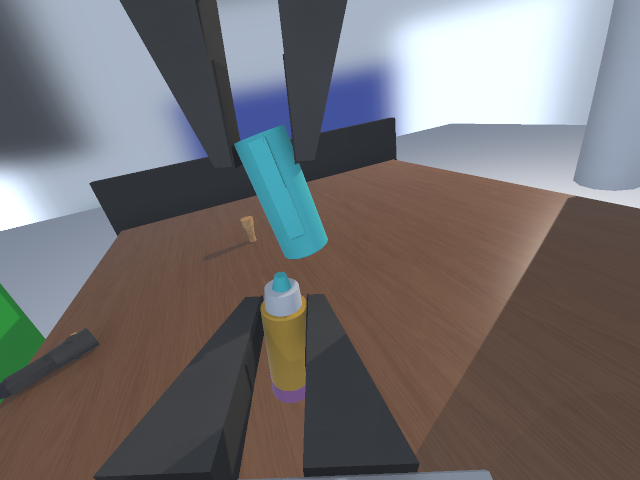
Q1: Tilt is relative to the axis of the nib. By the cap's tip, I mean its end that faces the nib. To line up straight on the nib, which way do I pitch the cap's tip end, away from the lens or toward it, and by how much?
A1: Away from the lens, 5°

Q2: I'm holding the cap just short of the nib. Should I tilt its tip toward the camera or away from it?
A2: Away from the camera.

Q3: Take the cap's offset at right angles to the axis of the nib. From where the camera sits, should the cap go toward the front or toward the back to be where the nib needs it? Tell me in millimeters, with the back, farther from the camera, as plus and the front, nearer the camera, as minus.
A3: -14.7 mm

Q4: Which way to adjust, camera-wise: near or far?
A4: Near.

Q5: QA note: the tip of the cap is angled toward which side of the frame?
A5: Right

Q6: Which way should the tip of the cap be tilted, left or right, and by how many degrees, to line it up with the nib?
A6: Left, 17 degrees

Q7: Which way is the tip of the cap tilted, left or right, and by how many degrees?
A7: Right, 17 degrees

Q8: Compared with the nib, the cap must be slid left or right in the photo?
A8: Left
